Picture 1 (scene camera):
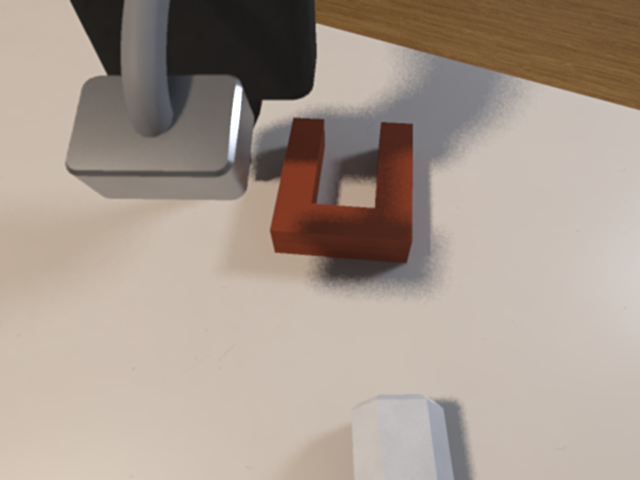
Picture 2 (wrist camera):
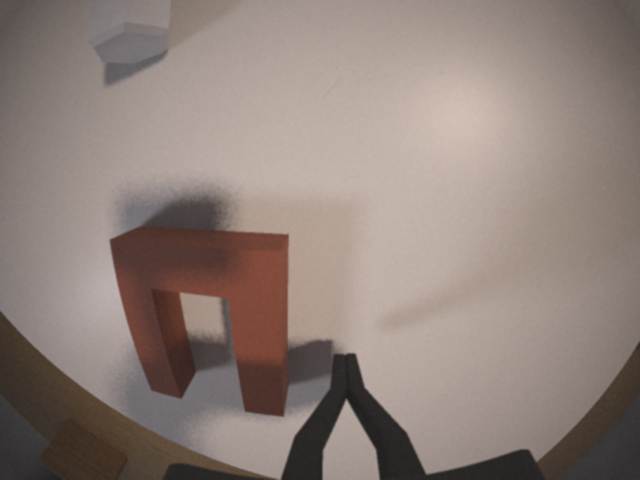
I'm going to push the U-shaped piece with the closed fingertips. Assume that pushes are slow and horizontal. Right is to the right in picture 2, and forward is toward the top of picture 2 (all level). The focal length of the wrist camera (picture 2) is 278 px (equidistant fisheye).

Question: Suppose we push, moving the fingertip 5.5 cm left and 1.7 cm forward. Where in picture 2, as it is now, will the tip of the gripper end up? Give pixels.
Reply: [231, 329]

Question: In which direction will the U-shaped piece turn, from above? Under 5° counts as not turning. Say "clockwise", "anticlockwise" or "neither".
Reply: neither
